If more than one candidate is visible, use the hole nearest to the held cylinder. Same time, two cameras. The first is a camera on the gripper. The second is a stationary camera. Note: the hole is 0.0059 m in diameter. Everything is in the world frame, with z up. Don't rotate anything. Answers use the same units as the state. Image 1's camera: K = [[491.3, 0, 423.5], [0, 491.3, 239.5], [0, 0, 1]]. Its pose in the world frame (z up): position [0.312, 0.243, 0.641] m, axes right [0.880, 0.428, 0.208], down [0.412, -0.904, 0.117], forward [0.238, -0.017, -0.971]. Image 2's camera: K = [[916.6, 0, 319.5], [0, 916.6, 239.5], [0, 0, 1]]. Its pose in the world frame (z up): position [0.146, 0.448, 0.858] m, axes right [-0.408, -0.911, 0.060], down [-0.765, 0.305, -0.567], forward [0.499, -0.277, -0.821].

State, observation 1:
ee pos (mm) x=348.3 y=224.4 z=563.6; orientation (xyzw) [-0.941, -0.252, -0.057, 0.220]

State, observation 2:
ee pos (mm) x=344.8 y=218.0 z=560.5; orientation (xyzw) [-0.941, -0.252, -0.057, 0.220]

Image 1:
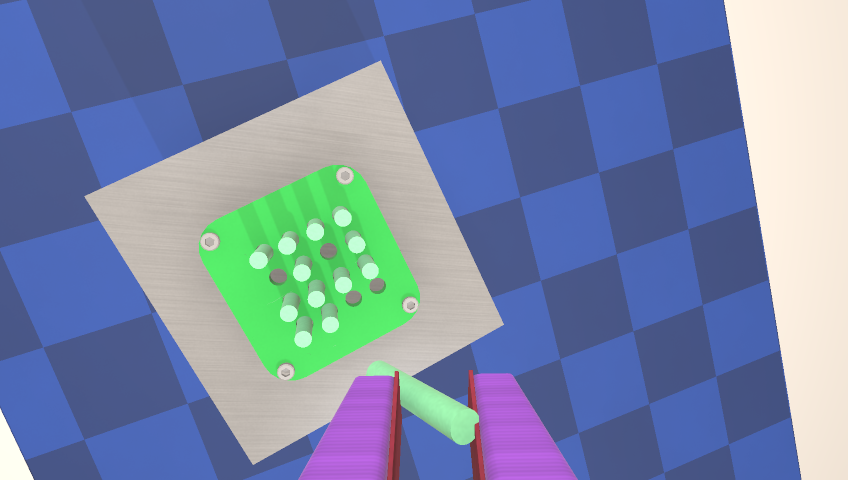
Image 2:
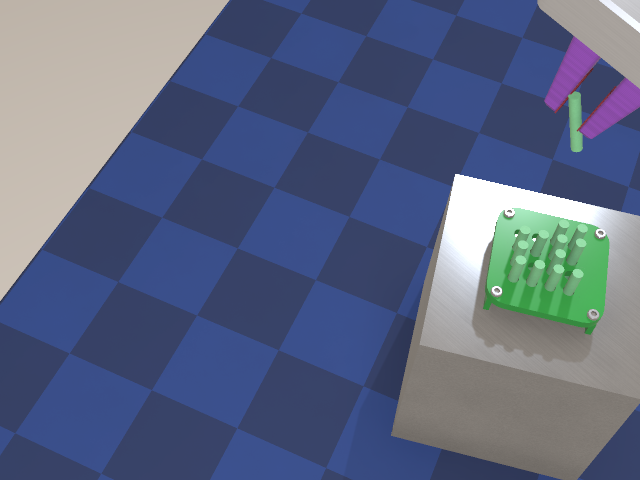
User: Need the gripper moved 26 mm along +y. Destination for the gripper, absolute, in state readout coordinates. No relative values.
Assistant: x=344.8 y=244.0 z=560.5
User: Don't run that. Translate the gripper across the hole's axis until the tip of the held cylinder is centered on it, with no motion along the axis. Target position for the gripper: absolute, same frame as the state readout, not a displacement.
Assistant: x=345.9 y=216.1 z=560.5
